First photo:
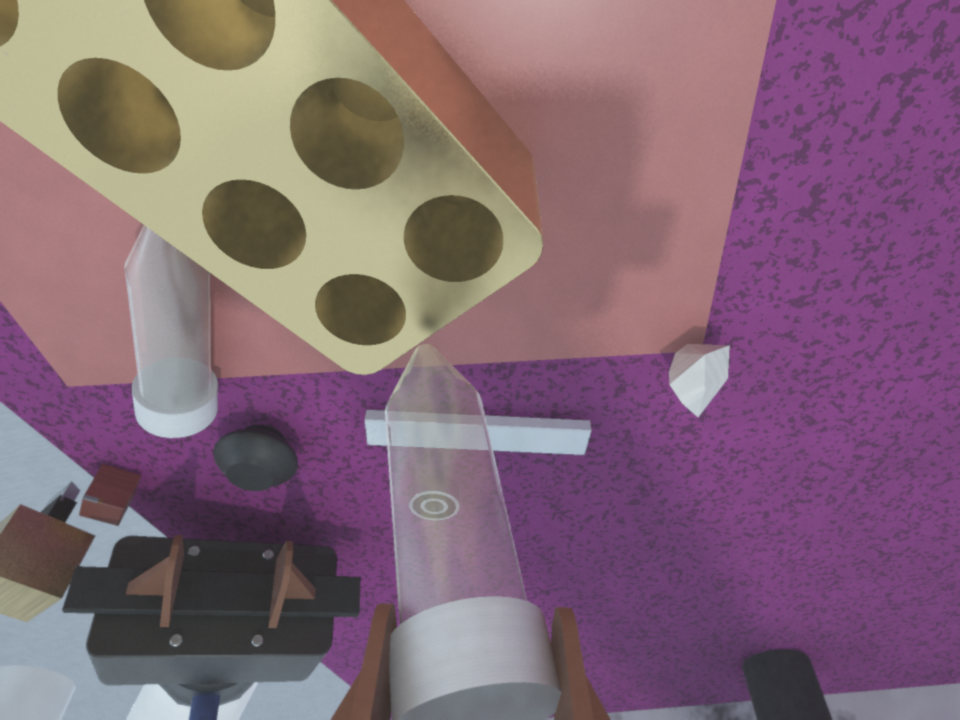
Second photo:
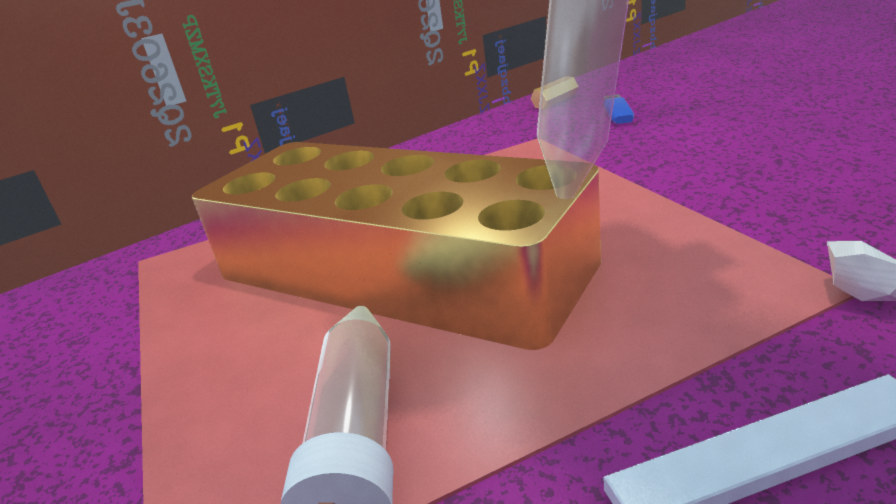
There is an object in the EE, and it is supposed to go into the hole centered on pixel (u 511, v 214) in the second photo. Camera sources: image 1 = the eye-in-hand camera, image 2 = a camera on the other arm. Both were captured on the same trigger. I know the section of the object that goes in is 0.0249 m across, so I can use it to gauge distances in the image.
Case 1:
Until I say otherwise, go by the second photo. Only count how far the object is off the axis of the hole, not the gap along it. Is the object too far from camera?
No
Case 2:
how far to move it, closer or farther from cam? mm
farther, 1.1 mm
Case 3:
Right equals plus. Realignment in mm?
-20.4 mm
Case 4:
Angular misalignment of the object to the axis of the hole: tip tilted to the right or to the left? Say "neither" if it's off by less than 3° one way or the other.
left
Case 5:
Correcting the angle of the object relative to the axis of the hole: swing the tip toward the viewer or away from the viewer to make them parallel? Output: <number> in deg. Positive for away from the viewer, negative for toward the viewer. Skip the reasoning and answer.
4
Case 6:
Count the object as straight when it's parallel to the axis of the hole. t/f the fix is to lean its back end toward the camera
true
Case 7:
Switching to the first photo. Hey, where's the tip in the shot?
(425,352)
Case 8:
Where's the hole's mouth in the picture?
(360,311)
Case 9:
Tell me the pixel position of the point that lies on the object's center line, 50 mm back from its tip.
(447,501)
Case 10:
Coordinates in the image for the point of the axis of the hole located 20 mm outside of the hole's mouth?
(348,360)
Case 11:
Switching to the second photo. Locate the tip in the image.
(564,196)
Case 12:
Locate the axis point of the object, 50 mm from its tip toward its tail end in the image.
(581,56)
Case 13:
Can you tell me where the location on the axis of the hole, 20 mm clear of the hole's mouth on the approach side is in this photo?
(506,165)
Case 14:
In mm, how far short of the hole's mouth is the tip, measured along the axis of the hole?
6.2 mm
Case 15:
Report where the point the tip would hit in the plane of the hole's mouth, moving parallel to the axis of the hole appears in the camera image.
(565,211)
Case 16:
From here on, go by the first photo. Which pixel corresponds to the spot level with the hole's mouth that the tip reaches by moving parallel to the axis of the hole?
(427,337)
